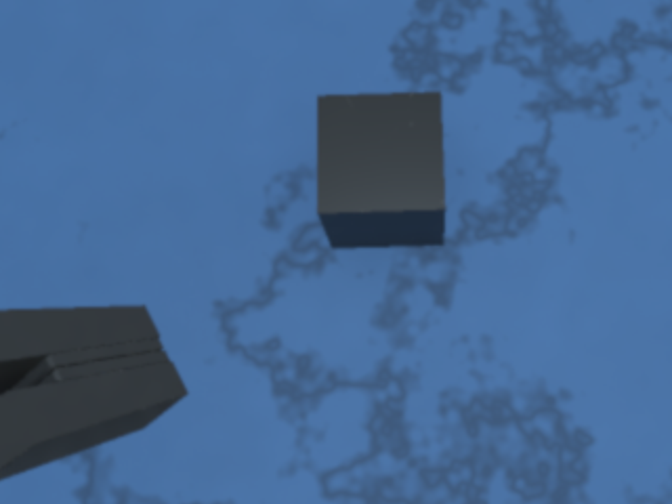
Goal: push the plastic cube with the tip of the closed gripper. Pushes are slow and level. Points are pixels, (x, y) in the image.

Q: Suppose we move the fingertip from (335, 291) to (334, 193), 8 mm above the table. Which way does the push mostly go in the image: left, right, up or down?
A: up

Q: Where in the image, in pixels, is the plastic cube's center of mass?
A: (383, 174)

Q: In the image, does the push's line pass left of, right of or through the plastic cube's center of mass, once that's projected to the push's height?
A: Left of it

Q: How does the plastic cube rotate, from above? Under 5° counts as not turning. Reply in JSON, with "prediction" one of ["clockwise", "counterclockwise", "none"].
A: {"prediction": "clockwise"}
